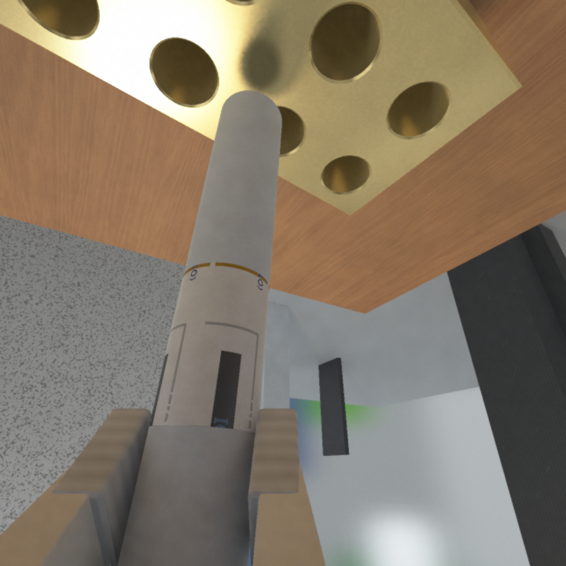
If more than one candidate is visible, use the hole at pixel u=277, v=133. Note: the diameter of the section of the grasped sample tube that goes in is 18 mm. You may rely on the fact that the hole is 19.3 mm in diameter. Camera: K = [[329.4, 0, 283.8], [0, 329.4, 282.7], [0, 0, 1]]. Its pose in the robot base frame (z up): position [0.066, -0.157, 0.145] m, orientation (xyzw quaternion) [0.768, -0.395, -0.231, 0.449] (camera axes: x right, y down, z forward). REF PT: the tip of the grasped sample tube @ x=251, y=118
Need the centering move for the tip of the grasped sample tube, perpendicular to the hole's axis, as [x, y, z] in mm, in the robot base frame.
[-8.1, -14.5, 0.0]

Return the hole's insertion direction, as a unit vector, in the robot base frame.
[0.00, 0.00, -1.00]

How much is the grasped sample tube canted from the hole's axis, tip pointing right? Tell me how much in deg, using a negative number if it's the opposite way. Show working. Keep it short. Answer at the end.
Tip at x=251, y=118
50 mm back along its center line: x=230, y=260
If it were straight, that would be at x=240, y=261
The difference has a component of 10.2 px left
At about 4.59 px/mm, that's 10.2 / 4.59 = 2.2 mm
Its tail end leans asin(2.2 / 50) = 3° that way, so its tip points right
Answer: 3

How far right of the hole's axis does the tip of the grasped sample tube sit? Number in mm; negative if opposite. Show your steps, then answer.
Tip at x=251, y=118, hole at x=277, y=133
Gap along the axis ≈ 13.9 mm
Pushed straight in, it lands at x=253, y=91
Its miss has a component of 25.1 px left
Scale that way ≈ 3.0 px/mm
Offset = 25.1 / 3.0 = 8.4 mm
Answer: -8.4

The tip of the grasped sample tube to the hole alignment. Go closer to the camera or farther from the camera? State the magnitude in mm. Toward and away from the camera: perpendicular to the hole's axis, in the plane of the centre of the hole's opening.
farther, 14.3 mm

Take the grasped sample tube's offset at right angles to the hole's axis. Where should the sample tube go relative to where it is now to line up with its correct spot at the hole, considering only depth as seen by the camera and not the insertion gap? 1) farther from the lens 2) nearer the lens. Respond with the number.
1
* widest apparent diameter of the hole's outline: 54 px
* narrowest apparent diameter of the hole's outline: 48 px
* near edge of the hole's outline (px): x=279, y=107
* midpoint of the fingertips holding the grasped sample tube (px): x=207, y=440
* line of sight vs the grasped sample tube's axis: 35°
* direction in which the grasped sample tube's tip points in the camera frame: [0.04, -0.87, 0.49]
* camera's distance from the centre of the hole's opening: 12.8 cm
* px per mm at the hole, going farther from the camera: 2.5
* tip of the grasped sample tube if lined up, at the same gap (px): x=276, y=160
